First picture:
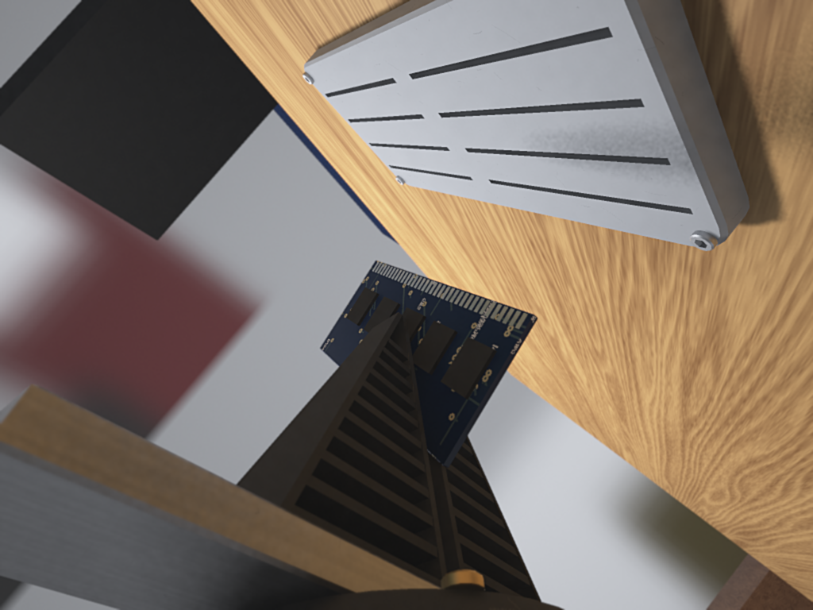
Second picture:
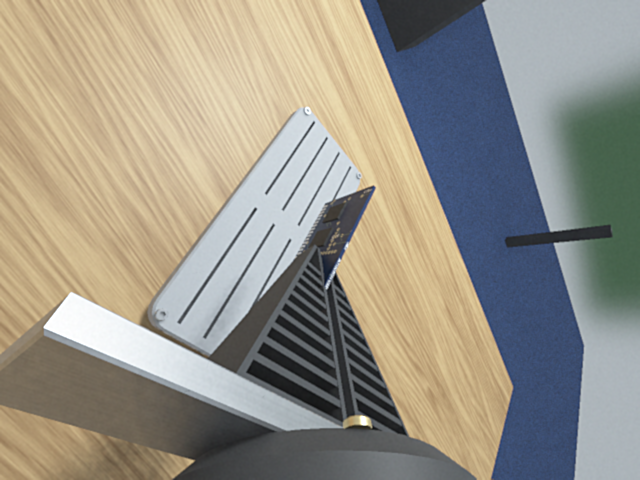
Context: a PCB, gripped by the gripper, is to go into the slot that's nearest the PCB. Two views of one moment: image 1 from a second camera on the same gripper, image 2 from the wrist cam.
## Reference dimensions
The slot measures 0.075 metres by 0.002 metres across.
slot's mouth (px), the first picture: (542, 154)
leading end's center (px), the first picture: (436, 281)
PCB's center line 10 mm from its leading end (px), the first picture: (417, 313)
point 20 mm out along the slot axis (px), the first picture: (495, 210)
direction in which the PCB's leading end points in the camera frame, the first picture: [0.53, -0.85, 0.07]
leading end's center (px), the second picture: (291, 266)
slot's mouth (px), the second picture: (242, 275)
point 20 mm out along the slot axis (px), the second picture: (262, 273)
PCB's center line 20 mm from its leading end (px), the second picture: (315, 264)
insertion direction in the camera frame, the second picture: [-0.67, 0.13, 0.73]
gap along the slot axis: 44.6 mm
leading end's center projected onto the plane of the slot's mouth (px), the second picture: (242, 272)
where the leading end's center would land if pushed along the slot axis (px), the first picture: (540, 157)
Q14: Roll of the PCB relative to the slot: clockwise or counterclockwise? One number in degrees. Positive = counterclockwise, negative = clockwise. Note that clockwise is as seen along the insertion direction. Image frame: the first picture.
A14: 1.3
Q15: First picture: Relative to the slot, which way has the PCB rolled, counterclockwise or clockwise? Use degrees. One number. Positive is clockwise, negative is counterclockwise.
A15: -1.3
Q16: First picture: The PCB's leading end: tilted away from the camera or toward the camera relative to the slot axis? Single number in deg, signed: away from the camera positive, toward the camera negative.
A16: 1.0
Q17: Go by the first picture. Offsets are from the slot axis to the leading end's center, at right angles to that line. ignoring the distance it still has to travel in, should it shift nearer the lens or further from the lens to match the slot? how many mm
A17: nearer the lens, 1.7 mm
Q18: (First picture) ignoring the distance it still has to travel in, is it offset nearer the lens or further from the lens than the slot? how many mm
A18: further from the lens, 1.7 mm
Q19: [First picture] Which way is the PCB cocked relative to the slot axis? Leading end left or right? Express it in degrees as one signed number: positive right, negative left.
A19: -7.9
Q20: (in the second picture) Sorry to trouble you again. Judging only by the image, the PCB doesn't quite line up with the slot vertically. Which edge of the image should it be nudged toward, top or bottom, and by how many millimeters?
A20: Bottom, 1.7 mm
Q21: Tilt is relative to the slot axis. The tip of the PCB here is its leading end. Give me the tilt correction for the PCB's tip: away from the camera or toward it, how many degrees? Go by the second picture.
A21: Toward the camera, 7.9°
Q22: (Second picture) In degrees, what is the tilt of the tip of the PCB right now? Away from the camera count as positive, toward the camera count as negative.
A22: +7.9°
